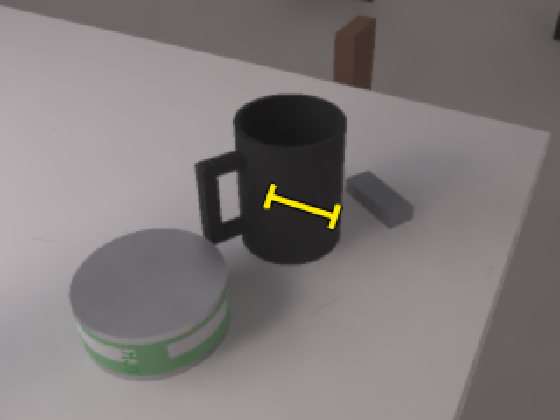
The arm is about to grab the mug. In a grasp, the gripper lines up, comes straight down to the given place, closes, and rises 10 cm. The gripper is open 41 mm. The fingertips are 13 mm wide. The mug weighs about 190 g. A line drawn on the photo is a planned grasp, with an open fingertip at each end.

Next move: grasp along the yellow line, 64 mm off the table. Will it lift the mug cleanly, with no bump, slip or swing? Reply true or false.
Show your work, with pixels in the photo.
Open fingertips: (269, 196) and (334, 216)
Way in: clear.
Between the pads: nothing. They close 5 mm to the side of it.
Answer: false
